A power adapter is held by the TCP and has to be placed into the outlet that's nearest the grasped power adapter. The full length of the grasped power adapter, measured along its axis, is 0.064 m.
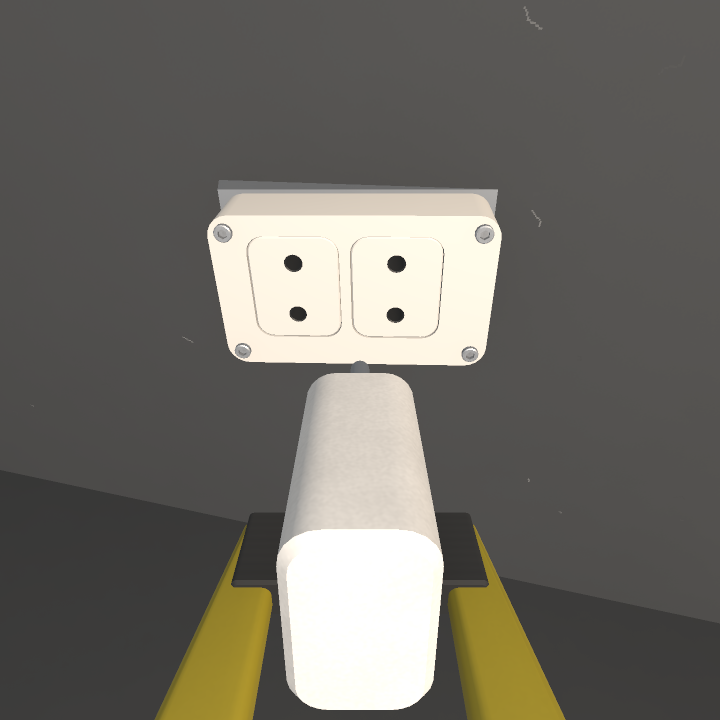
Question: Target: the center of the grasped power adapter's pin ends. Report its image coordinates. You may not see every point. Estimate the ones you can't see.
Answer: (360, 402)

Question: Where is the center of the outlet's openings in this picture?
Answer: (396, 290)

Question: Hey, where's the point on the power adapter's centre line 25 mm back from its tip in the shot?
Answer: (360, 463)

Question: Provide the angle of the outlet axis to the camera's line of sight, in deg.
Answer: 27

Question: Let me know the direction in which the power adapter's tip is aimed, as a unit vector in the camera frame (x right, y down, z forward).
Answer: [0.00, -0.43, 0.90]

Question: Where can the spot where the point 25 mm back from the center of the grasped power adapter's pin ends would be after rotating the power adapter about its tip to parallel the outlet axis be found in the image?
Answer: (353, 479)

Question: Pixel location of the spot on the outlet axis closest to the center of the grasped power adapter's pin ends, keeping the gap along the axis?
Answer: (396, 399)

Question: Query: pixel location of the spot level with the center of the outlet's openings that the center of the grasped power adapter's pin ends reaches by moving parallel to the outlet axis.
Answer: (369, 293)

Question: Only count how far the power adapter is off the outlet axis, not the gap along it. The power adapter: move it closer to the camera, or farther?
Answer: Closer

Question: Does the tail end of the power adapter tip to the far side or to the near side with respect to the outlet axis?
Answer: near side

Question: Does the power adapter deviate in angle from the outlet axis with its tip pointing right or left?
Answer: left

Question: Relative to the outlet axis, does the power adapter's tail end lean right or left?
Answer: right

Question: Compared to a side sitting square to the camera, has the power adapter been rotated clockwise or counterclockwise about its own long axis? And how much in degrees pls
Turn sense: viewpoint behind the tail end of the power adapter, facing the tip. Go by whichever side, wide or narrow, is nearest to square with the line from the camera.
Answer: 0°

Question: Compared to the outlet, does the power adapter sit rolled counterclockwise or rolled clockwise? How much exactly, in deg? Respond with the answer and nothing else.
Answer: 1° clockwise
